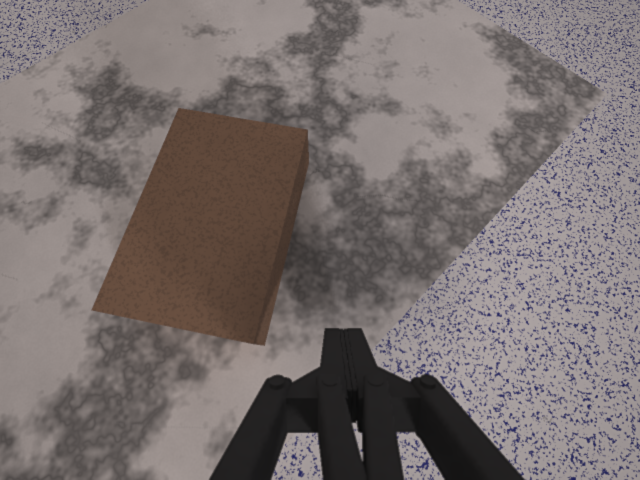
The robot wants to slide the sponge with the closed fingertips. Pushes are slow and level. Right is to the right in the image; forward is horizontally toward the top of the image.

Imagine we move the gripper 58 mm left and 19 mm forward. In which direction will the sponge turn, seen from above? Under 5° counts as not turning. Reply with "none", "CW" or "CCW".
CW
